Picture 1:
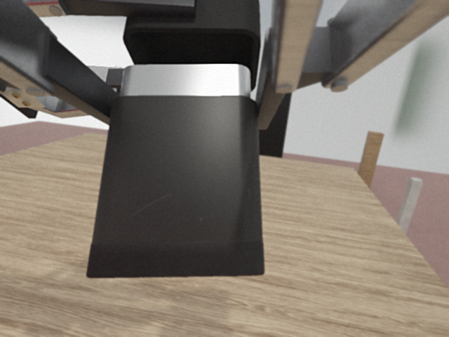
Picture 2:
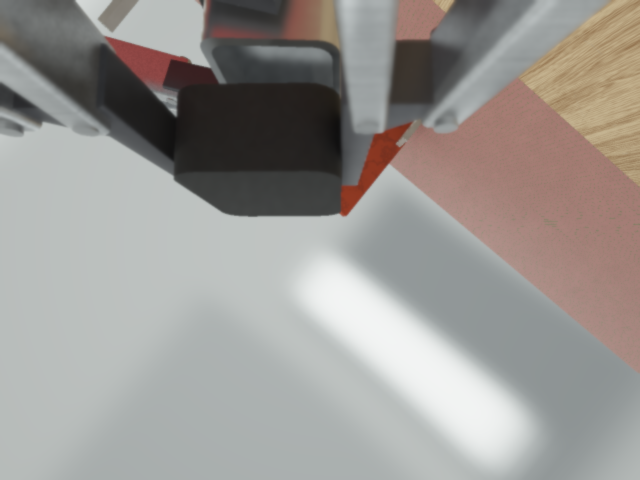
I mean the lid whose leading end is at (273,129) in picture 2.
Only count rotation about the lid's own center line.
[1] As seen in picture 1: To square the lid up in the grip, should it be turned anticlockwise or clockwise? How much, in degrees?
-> 0°
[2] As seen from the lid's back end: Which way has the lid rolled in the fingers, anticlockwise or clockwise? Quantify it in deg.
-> 0°
